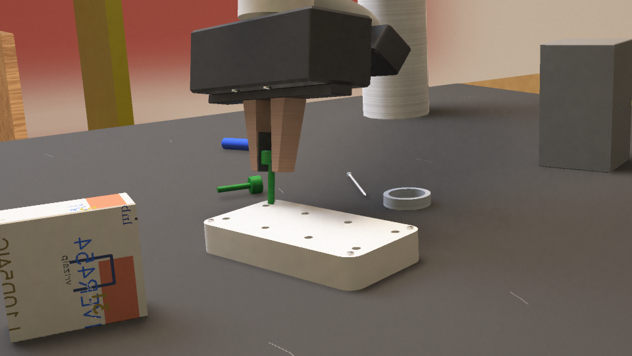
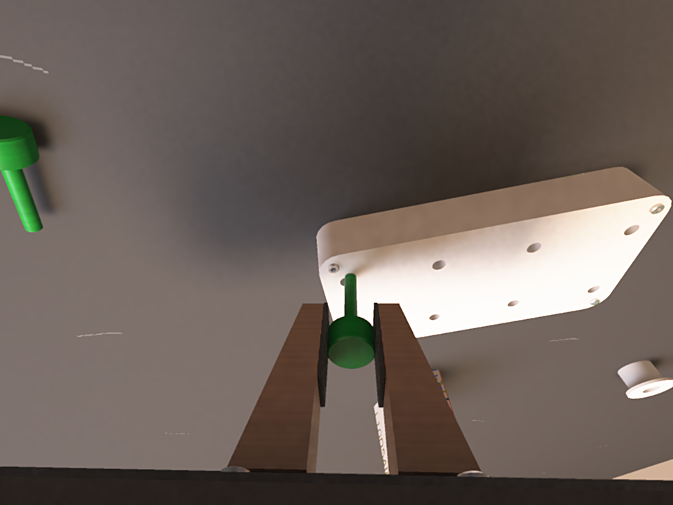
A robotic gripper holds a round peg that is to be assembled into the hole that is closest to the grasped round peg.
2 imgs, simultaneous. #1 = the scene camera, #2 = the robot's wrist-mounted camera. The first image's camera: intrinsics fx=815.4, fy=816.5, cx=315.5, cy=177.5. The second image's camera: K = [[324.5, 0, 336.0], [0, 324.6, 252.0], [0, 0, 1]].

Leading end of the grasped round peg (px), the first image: (270, 204)
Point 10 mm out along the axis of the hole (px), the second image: (350, 304)
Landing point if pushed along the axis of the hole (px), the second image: (350, 276)
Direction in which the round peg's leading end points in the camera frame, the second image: [0.03, -0.55, 0.83]

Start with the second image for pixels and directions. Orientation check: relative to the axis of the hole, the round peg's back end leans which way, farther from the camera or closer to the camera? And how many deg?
12° closer

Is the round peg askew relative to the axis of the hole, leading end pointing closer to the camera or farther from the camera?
Farther
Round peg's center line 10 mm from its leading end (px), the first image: (271, 188)
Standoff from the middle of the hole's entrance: 0.06 cm

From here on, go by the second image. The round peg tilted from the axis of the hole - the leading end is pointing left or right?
Right

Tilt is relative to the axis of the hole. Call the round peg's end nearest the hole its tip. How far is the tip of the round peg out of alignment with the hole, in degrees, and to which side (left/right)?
6 degrees, right
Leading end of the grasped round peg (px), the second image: (350, 277)
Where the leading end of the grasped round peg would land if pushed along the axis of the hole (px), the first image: (270, 205)
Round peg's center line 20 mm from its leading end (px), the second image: (350, 318)
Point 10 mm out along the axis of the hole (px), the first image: (265, 190)

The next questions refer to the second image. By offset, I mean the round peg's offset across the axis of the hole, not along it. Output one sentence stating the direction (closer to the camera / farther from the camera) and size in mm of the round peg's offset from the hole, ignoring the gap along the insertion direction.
The round peg is 2.7 mm closer to the camera.

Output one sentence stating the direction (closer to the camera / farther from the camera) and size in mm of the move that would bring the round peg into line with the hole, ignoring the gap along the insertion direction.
Move it 2.7 mm farther from the camera.
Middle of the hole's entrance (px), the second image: (346, 282)
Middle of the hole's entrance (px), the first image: (266, 205)

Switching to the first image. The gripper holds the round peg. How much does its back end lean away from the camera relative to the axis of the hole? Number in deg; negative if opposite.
+12

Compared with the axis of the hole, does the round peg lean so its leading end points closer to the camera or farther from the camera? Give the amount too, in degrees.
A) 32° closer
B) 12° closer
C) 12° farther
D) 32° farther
B
